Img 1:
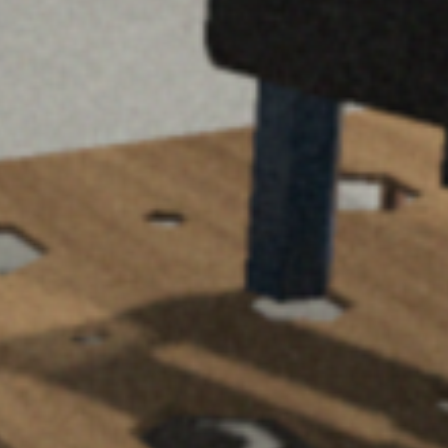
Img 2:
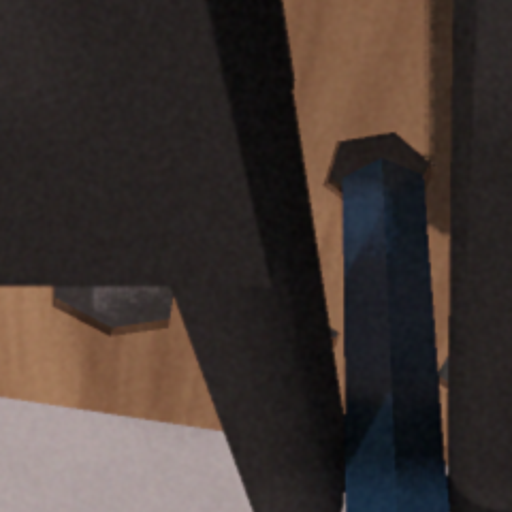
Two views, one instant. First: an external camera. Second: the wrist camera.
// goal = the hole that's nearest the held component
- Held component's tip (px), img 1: (287, 286)
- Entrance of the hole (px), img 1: (298, 300)
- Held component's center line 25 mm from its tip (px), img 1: (298, 127)
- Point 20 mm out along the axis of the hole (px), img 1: (310, 173)
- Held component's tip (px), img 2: (384, 194)
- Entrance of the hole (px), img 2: (379, 176)
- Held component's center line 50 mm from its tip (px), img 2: (397, 489)
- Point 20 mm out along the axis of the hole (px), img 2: (378, 279)
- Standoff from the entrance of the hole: 1.9 mm
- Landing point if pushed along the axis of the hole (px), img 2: (384, 185)
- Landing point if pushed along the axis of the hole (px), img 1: (286, 298)
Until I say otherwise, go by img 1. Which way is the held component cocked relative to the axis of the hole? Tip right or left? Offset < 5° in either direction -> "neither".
neither
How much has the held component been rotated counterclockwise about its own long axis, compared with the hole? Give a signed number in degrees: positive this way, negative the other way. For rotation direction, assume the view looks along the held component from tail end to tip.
19
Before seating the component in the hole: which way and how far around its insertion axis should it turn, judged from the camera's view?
clockwise 19°
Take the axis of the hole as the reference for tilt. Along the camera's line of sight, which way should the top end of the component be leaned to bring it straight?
Away from the camera
